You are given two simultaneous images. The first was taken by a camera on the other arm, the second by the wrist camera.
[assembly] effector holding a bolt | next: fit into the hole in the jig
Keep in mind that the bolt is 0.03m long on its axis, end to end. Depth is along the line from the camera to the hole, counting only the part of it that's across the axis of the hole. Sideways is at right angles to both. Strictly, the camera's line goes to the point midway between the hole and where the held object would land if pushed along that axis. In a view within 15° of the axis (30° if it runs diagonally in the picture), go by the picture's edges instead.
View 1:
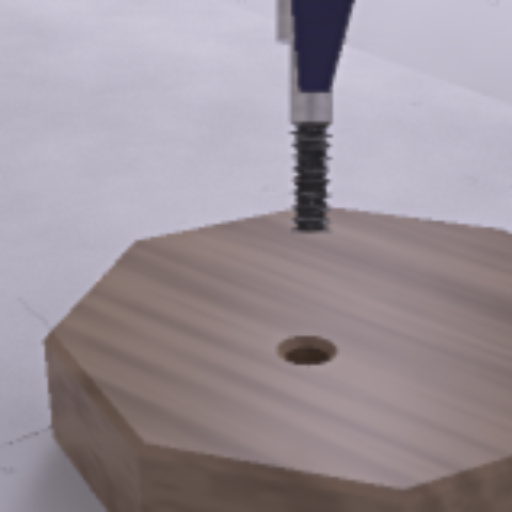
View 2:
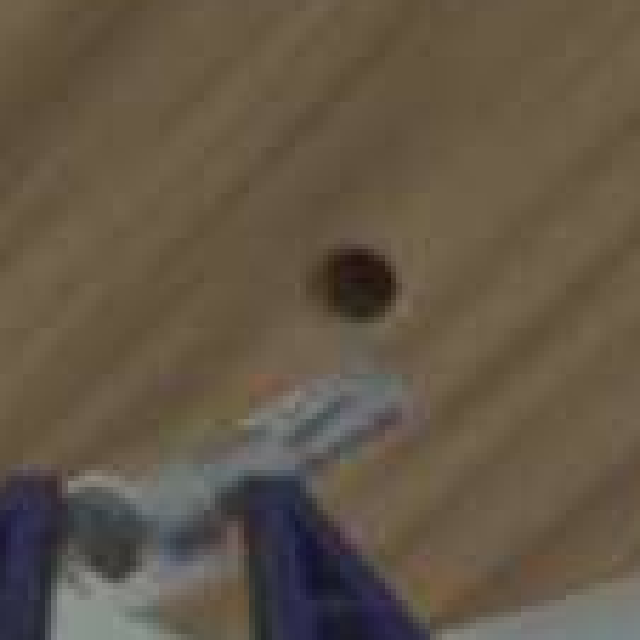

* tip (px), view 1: [311, 233]
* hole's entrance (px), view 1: [307, 350]
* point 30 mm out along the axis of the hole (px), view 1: [313, 153]
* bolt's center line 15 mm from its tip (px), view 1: [311, 117]
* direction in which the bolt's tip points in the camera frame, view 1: [0.01, 0.97, 0.24]
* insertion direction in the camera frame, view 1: [-0.01, 0.81, 0.59]
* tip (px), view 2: [373, 397]
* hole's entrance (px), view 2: [357, 291]
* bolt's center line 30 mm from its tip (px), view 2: [109, 546]
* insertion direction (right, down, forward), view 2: [0.29, -0.19, 0.94]
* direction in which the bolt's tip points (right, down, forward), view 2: [0.62, -0.16, 0.76]
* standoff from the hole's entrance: 20.9 mm
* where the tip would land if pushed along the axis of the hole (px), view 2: [419, 302]
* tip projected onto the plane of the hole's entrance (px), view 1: [306, 368]
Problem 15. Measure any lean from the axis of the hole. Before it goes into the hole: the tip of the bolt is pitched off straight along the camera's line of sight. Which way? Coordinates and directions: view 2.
Toward the lens
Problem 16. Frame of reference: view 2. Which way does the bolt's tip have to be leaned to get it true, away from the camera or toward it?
Away
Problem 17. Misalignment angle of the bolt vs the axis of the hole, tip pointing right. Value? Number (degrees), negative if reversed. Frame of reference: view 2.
+20
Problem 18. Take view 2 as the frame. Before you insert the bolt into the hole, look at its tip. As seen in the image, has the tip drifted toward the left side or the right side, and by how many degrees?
The right side, 20 degrees
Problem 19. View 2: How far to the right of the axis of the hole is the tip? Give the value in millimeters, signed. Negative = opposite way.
+5.0
